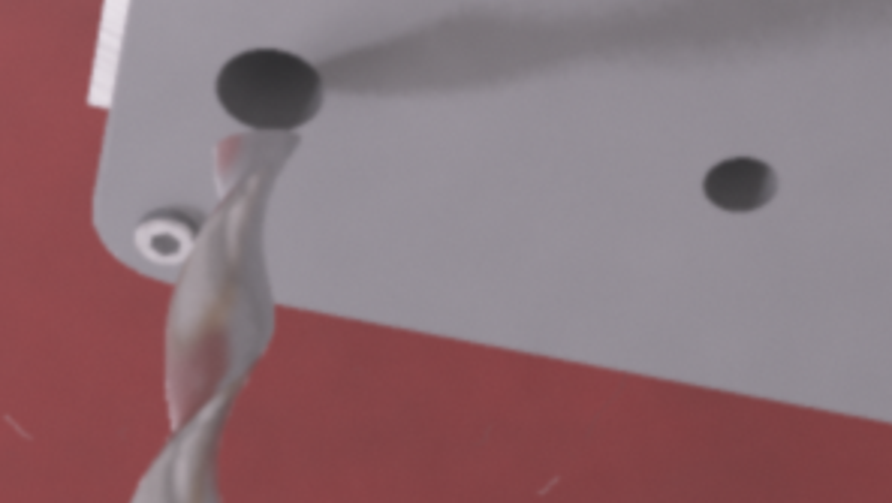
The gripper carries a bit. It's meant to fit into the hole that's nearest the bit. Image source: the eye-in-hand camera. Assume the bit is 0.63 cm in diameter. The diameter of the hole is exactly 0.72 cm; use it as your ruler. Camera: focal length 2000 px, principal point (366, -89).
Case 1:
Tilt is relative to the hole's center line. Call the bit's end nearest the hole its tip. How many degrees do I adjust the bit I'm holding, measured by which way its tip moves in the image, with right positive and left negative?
-1.9°
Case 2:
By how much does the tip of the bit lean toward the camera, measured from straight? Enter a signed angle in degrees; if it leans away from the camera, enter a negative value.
10.6°
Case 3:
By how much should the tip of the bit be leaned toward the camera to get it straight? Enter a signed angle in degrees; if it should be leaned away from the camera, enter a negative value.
-10.6°
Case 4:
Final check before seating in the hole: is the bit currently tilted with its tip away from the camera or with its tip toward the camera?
It is tilted with its tip 10.6° toward the camera.
